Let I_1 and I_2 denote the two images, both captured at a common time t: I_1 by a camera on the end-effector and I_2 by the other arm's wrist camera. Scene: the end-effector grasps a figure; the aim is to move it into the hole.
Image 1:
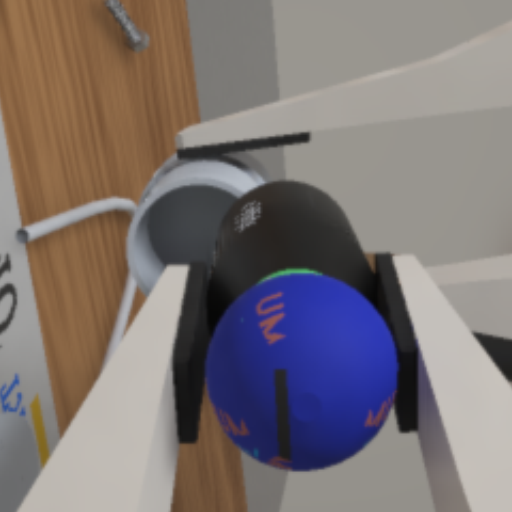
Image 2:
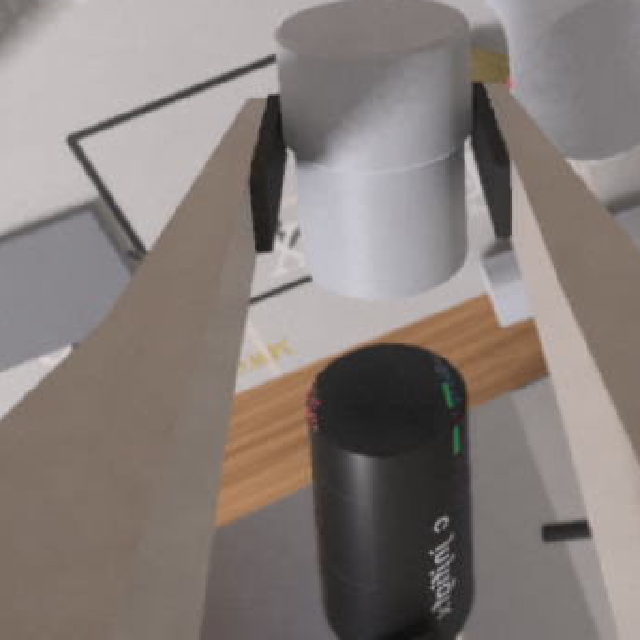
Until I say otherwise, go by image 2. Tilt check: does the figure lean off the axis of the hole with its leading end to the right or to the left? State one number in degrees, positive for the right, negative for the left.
0
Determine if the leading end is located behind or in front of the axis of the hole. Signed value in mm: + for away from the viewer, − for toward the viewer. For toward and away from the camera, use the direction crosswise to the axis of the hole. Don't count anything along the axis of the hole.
-17.4
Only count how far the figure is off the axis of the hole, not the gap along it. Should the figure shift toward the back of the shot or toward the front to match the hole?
Toward the back
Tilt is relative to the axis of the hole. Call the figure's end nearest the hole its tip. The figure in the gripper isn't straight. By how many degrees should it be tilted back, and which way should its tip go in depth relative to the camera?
2°, tip toward the camera
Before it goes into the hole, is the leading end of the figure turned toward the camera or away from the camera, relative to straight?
away
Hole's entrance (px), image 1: [198, 248]
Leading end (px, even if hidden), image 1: [285, 248]
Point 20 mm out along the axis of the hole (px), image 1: [189, 275]
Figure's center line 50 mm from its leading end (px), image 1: [297, 336]
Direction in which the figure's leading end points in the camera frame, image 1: [-0.05, -0.09, 1.00]
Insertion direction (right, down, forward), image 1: [-0.02, -0.10, 1.00]
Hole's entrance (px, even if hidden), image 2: [385, 249]
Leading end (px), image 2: [386, 392]
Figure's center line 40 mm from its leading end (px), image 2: [398, 601]
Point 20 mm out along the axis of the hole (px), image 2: [391, 348]
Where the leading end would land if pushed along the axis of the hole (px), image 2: [381, 311]
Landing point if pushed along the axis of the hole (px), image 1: [284, 231]
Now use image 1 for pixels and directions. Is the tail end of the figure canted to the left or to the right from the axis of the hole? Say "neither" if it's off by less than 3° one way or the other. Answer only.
neither
